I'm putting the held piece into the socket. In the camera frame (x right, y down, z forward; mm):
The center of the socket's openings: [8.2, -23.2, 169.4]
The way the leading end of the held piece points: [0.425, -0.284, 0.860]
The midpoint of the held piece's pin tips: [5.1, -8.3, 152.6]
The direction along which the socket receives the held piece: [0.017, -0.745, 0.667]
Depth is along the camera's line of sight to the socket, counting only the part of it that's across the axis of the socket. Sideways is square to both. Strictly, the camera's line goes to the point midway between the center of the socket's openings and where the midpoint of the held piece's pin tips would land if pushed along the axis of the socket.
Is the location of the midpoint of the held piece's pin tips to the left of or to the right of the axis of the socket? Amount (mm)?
left, 2.6 mm
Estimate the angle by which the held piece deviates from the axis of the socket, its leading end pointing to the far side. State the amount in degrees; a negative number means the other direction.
31
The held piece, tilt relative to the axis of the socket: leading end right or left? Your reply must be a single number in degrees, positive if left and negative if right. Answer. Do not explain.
-23
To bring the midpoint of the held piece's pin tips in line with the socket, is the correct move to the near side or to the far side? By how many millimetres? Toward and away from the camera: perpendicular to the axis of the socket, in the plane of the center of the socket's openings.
far side, 2.7 mm
